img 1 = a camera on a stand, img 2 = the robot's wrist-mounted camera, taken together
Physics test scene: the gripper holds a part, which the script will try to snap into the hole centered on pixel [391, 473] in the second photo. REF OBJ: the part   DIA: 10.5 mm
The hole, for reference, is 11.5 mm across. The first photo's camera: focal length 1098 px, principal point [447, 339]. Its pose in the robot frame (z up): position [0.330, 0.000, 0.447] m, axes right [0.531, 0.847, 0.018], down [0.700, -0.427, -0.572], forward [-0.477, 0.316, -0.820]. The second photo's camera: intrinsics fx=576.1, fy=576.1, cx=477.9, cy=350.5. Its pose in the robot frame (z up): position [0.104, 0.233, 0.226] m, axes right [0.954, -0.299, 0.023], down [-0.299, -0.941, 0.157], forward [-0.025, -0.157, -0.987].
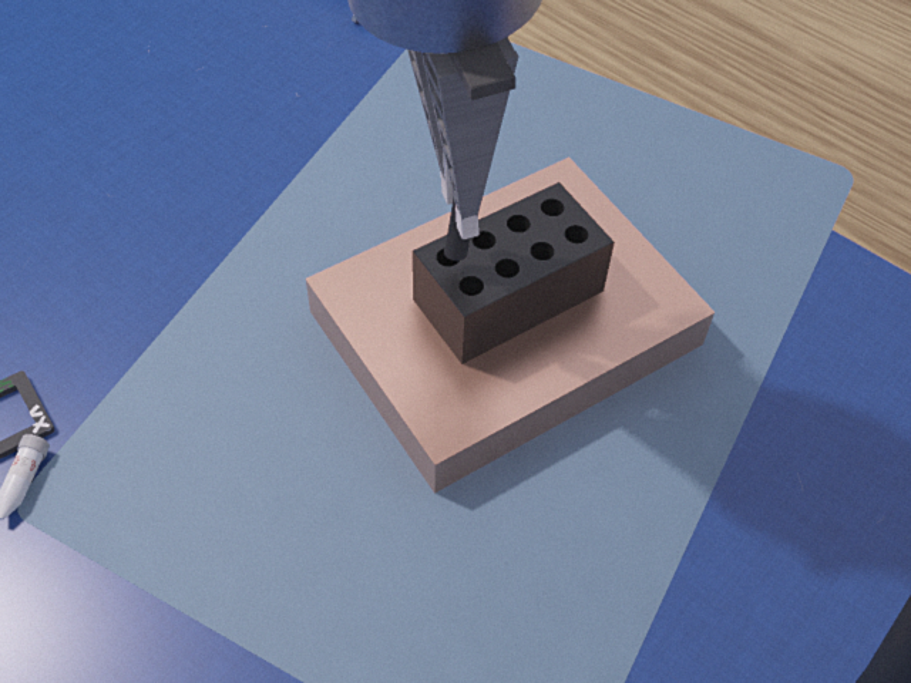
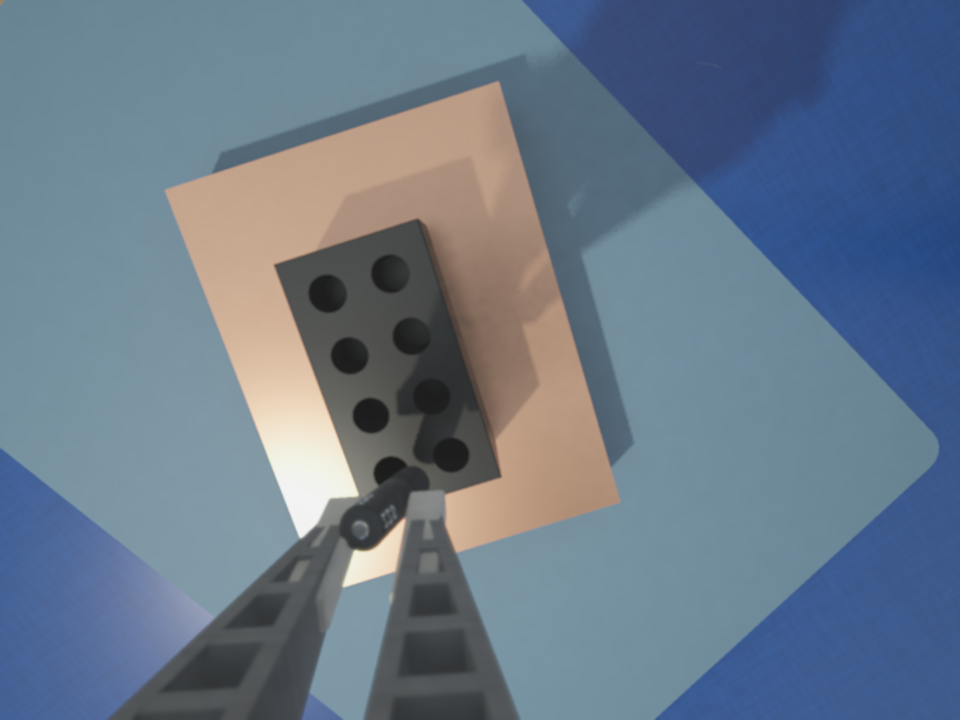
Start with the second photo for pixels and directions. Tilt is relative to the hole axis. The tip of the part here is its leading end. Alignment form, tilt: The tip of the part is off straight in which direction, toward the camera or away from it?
The tip is off straight by 6° away from the camera.

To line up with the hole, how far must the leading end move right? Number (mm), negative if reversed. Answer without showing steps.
-6.9

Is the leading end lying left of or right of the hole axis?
Right

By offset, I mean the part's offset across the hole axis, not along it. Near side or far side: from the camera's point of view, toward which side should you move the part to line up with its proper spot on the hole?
Far side
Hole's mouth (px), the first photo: [448, 257]
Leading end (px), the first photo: [455, 253]
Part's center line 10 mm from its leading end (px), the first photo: [458, 236]
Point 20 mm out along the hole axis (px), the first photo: [449, 228]
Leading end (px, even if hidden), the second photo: [412, 483]
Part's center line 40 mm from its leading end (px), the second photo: [367, 523]
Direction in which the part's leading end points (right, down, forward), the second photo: [0.14, 0.00, 0.99]
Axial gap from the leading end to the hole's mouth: 11.0 mm
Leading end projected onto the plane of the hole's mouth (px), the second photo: [415, 469]
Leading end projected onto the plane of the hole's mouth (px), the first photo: [454, 269]

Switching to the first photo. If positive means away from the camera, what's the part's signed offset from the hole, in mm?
-6.9 mm
